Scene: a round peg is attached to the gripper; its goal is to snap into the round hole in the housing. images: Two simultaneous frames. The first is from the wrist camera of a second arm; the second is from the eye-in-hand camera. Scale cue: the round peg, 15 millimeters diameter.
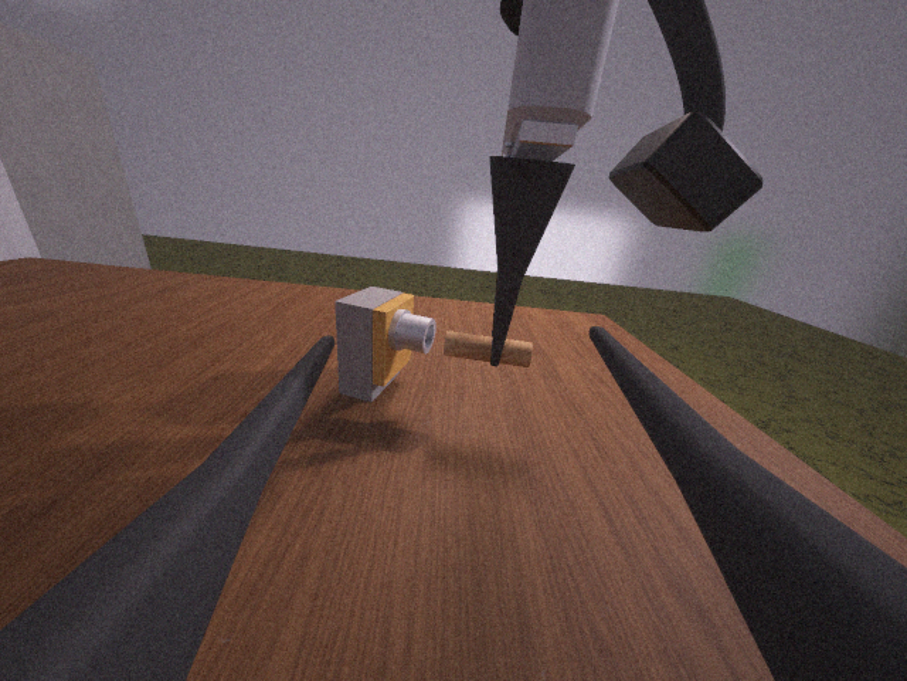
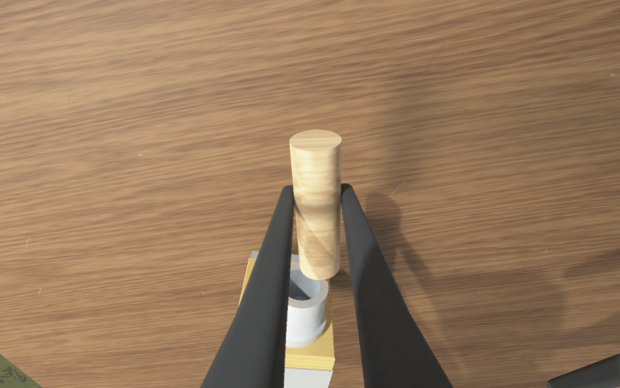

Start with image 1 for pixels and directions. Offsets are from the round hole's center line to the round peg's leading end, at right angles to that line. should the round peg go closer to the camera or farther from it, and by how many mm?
farther from the camera, 6 mm
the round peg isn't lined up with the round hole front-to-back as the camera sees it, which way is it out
forward, toward the camera
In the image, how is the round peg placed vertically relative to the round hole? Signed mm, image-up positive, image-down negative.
-2 mm
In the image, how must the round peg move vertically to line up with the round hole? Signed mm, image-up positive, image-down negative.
+2 mm
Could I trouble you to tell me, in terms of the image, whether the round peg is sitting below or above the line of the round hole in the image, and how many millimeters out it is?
Below, 2 mm
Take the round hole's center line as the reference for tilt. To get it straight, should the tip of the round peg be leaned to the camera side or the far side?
Lean it 9° to the far side.
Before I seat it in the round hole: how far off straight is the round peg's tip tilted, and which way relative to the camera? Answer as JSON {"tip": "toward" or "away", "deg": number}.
{"tip": "toward", "deg": 9}
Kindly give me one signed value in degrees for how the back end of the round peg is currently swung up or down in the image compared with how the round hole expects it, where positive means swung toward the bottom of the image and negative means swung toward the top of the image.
-4°
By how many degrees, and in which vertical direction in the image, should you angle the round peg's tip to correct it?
4° up
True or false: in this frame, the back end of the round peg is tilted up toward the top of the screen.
True
